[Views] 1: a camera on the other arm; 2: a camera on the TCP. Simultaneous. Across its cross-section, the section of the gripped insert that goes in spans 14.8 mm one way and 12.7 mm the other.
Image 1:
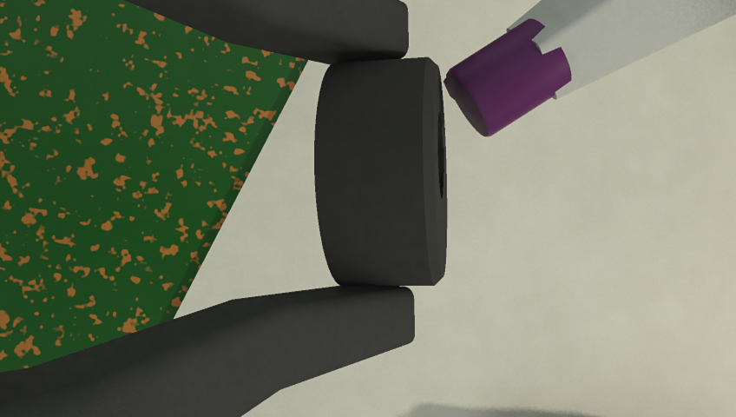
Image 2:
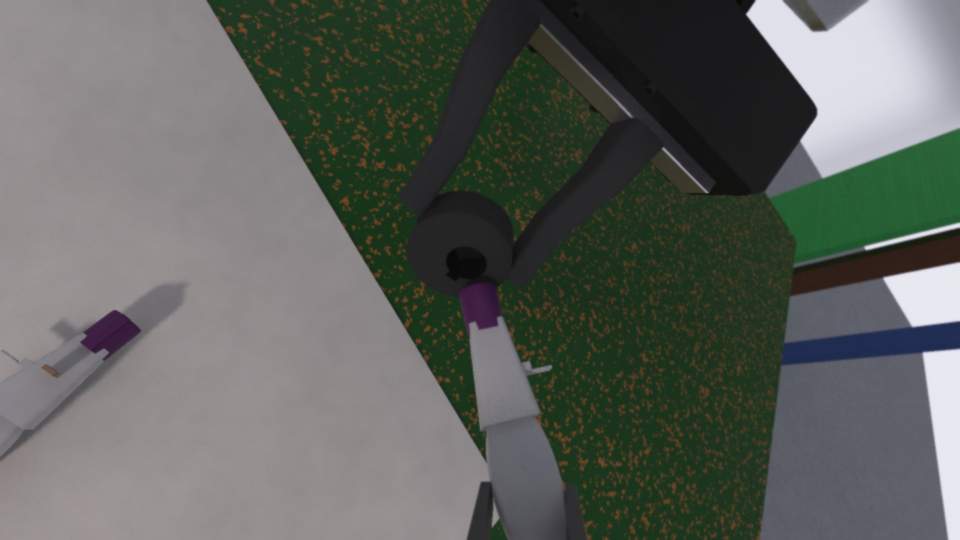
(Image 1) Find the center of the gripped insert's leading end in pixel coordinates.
(466, 105)
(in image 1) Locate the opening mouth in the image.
(440, 155)
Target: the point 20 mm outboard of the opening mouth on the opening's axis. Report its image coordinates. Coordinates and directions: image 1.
(574, 150)
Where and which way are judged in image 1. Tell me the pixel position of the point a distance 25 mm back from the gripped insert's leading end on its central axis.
(597, 21)
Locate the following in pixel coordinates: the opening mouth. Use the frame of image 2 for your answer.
(466, 263)
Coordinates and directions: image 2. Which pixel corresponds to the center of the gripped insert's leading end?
(477, 290)
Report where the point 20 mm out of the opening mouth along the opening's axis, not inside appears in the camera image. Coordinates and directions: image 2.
(457, 303)
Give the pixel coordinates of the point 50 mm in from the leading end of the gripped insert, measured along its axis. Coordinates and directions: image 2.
(515, 446)
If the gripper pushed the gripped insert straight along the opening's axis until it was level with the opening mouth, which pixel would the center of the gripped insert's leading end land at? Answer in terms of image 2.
(478, 283)
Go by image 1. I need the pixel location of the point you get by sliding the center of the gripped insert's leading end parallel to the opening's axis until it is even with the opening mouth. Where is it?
(441, 106)
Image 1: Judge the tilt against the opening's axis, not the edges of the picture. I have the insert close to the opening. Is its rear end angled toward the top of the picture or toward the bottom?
Top
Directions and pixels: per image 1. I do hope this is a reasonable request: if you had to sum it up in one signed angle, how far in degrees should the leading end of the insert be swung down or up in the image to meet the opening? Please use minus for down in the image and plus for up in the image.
+30°
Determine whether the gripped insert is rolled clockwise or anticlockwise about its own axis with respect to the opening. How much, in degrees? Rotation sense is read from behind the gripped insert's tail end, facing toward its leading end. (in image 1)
anticlockwise, 38°
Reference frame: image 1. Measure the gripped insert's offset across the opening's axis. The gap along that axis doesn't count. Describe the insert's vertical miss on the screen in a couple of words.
Too far up
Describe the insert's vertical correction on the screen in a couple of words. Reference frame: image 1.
Move it down
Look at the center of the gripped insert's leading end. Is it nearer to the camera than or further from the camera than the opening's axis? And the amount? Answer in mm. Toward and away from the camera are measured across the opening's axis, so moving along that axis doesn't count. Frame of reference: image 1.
further, 4.9 mm
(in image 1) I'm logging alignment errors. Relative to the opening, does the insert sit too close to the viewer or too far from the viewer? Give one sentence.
It sits too far from the viewer.
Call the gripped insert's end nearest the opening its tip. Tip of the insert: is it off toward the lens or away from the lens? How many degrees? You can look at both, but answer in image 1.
Toward the lens, 14°
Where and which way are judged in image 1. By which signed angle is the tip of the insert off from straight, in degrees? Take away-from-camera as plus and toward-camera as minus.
-14°
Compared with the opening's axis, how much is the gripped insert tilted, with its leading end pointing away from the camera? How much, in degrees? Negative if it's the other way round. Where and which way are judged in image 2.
-24
